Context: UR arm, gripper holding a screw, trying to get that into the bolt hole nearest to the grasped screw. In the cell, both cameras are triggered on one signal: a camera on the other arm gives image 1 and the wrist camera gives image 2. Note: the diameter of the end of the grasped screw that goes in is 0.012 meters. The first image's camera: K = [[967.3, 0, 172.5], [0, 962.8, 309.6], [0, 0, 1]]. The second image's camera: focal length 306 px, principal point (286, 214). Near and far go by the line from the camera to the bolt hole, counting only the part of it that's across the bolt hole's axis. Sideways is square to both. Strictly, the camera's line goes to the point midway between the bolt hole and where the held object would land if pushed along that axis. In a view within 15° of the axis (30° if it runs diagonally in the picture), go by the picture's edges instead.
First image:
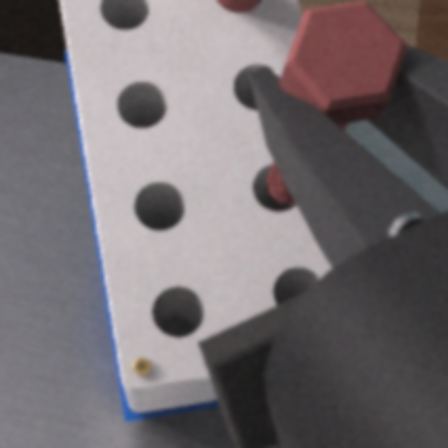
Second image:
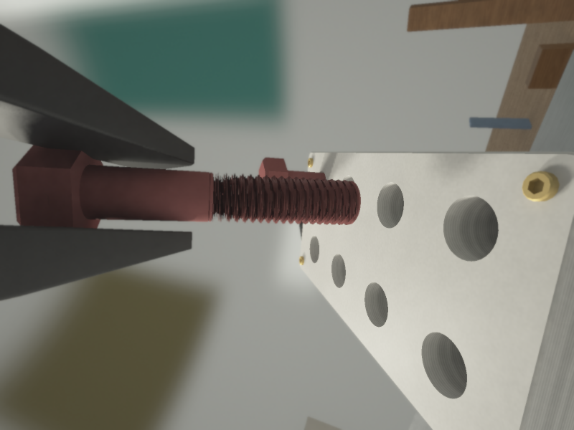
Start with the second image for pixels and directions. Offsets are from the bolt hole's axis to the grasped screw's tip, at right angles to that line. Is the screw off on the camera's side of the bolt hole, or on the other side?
the camera's side
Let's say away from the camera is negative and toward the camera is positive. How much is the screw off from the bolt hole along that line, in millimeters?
+3.5 mm
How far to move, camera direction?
3.5 mm away from the camera.
